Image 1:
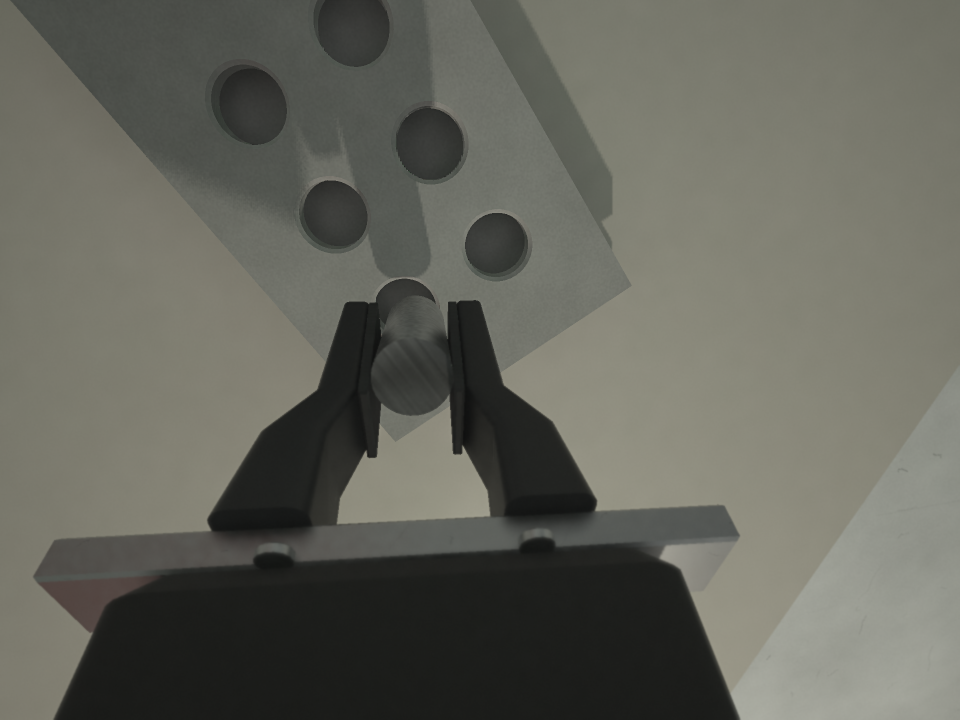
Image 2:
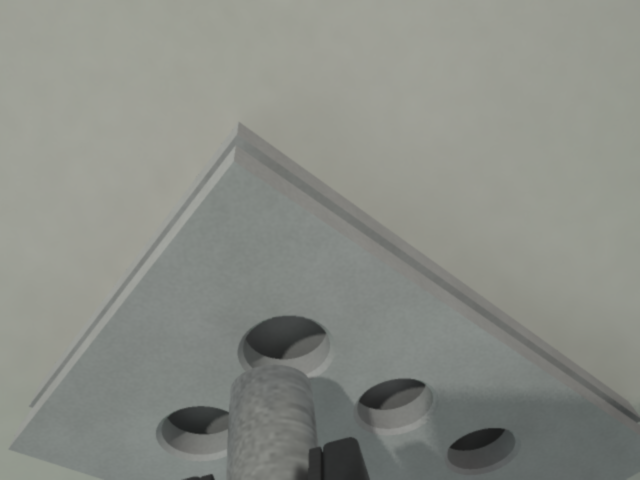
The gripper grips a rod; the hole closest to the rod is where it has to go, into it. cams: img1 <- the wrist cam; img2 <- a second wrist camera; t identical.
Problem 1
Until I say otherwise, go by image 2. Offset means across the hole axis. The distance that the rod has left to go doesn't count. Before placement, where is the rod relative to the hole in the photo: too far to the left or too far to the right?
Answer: It's too far to the left.
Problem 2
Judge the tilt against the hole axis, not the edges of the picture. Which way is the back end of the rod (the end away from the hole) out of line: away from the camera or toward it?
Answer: Away from the camera
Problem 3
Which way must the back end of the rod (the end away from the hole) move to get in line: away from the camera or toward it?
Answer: Toward it
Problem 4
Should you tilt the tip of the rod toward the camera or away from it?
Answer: away
